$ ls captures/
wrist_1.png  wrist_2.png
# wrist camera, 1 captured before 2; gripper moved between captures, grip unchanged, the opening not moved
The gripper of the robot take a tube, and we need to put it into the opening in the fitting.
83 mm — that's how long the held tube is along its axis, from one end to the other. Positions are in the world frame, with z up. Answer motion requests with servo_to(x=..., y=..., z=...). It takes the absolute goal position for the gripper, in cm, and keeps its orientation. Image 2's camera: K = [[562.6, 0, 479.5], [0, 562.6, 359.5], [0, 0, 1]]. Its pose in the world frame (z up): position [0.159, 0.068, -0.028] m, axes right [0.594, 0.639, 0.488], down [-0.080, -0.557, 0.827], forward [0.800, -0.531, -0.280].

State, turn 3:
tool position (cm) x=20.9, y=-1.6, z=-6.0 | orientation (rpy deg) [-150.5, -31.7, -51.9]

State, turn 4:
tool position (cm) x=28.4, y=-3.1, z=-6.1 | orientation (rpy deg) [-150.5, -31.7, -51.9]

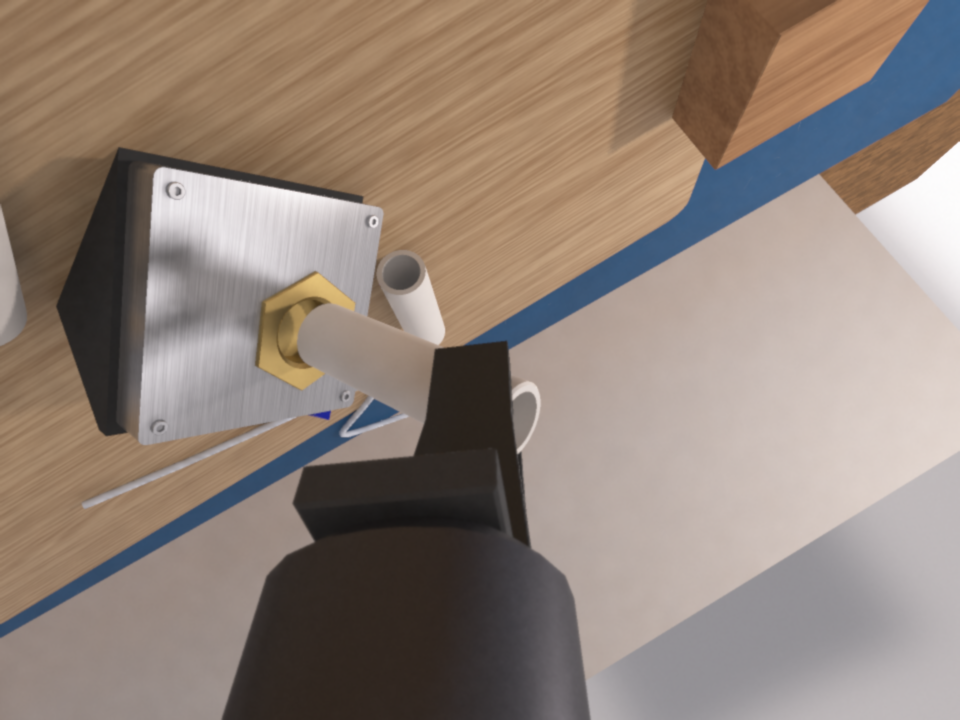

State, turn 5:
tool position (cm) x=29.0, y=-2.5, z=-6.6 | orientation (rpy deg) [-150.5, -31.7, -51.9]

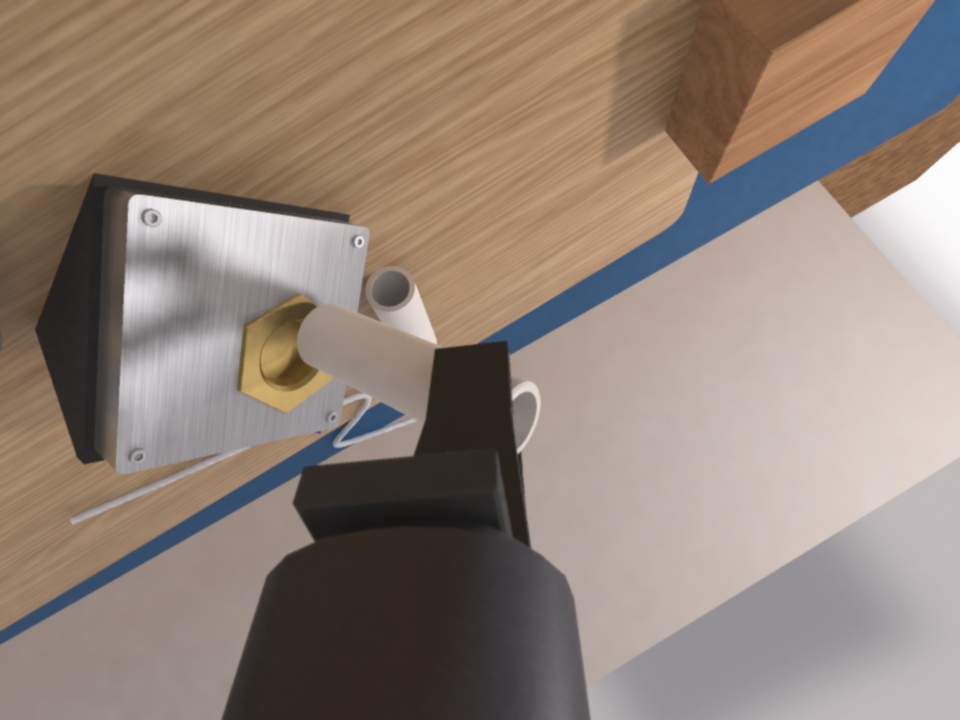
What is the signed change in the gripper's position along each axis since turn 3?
x=8.1, y=-0.9, z=-0.6
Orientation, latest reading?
[-150.5, -31.7, -51.9]
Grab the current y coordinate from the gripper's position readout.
-2.5
